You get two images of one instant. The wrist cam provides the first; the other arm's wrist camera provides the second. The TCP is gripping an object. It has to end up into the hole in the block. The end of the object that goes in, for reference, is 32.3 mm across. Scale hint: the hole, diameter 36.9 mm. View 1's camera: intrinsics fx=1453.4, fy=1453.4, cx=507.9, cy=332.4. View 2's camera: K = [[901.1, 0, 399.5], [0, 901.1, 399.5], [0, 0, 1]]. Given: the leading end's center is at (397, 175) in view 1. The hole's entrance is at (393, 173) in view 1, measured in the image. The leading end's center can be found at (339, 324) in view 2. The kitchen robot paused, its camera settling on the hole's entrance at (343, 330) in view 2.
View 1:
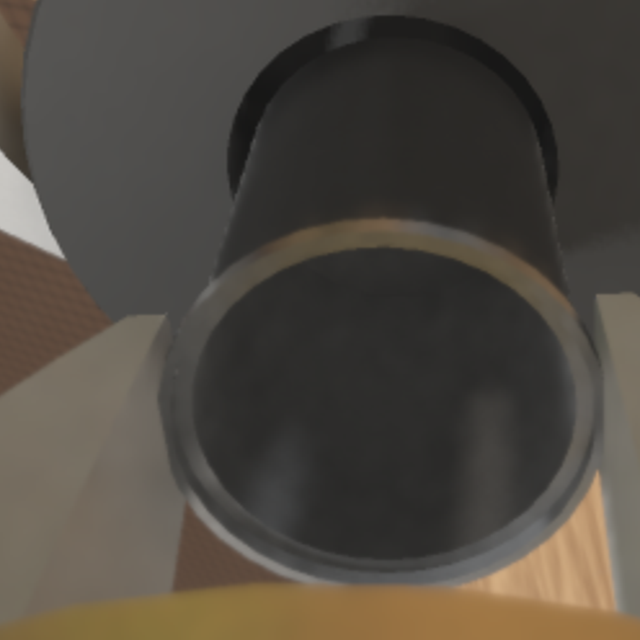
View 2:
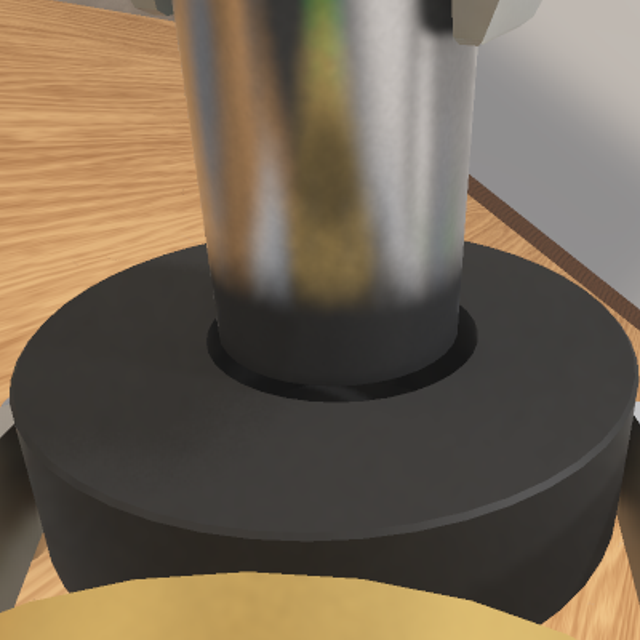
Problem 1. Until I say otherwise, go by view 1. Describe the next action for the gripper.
It's lined up and straight, so push it straight in.

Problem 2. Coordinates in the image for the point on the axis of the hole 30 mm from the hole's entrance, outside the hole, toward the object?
(386, 315)

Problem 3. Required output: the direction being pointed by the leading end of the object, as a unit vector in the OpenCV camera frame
[-0.04, -0.54, 0.84]

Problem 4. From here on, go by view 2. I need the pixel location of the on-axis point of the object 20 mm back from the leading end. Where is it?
(334, 181)

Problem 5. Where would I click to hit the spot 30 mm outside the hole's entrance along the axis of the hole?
(336, 107)

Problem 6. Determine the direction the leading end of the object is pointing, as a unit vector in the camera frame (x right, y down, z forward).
[-0.01, 0.85, 0.53]

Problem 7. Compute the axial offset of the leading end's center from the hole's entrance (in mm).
0.9

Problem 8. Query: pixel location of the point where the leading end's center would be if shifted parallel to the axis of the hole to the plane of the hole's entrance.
(339, 330)

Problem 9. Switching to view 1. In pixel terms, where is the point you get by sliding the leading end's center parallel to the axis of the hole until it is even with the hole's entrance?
(397, 172)
